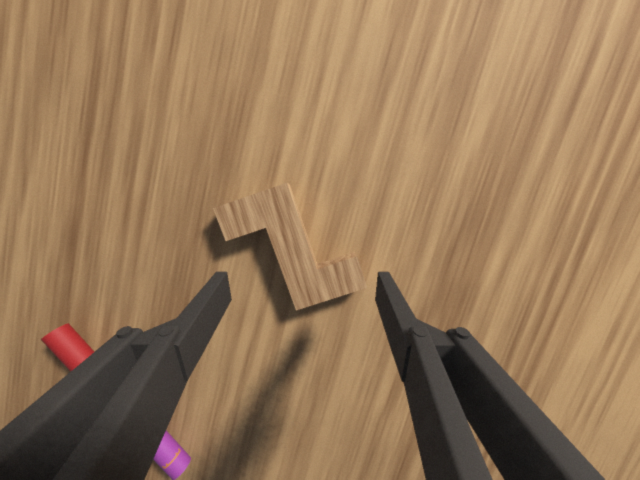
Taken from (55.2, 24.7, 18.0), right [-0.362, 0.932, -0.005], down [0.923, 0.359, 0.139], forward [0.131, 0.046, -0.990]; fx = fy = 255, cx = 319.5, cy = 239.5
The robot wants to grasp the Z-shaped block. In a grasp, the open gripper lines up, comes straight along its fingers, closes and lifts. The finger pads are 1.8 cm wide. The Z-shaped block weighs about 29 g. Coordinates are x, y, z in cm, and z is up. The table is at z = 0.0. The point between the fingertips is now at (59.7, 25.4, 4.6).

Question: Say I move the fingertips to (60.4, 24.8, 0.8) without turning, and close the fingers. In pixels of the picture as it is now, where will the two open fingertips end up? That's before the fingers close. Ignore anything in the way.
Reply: (237, 275) and (352, 275)

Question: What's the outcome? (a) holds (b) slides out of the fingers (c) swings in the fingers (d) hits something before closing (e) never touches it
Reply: d

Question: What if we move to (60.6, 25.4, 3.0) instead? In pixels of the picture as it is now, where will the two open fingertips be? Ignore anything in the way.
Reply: (233, 291) and (365, 291)

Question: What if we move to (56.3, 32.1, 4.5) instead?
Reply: (367, 273) and (515, 273)

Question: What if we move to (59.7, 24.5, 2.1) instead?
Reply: (230, 269) and (355, 269)
